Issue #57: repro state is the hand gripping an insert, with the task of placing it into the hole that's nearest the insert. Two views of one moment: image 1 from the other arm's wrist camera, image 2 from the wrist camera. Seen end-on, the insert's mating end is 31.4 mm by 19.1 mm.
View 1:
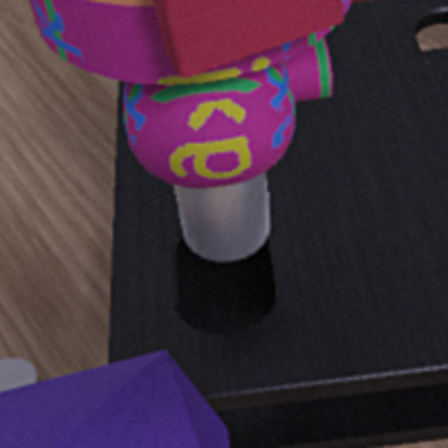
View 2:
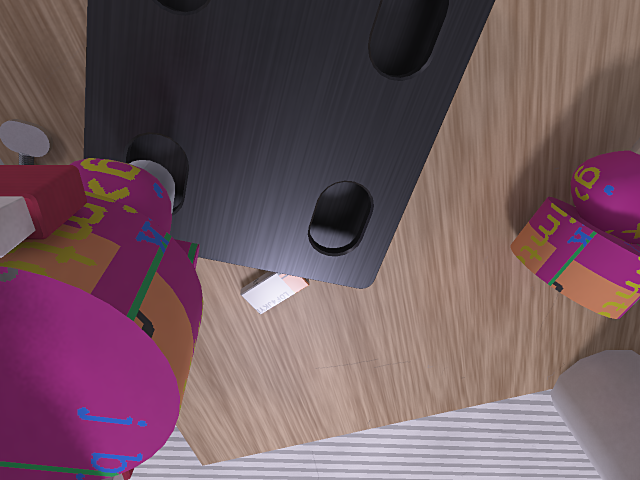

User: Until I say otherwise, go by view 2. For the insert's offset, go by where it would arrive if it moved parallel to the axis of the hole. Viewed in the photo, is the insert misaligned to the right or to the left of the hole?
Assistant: Right
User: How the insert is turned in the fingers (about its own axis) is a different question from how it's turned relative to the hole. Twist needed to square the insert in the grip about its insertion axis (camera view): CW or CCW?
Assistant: CCW
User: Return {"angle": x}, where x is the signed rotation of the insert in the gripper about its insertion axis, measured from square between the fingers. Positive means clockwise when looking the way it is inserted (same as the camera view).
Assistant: {"angle": 15.8}
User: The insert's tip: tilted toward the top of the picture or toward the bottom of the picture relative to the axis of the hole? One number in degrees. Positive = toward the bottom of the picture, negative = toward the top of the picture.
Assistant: 0.0
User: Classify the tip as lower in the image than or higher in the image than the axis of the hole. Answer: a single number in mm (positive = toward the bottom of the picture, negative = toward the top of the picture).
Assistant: 0.6
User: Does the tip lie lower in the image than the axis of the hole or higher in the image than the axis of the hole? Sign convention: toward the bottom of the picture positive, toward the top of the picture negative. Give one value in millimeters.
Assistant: 0.6
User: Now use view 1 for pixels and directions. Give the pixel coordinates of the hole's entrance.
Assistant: [224, 268]
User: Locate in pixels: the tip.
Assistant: [225, 210]
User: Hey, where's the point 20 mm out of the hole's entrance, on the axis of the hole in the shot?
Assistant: [215, 210]
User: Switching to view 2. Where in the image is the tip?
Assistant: [147, 199]
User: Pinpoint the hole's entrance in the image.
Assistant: [154, 178]
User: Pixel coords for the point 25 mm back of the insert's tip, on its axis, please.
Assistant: [125, 231]
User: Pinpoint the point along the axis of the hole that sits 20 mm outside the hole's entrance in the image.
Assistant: [140, 198]
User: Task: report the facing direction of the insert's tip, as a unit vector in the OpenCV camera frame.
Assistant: [-0.07, -0.50, 0.86]
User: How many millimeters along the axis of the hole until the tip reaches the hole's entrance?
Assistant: 19.5 mm
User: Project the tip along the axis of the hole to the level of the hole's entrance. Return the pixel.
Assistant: [160, 179]
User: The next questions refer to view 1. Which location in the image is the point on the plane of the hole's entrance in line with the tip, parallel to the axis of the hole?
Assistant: [232, 267]
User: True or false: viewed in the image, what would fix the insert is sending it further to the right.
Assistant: False
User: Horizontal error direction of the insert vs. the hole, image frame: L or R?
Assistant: R
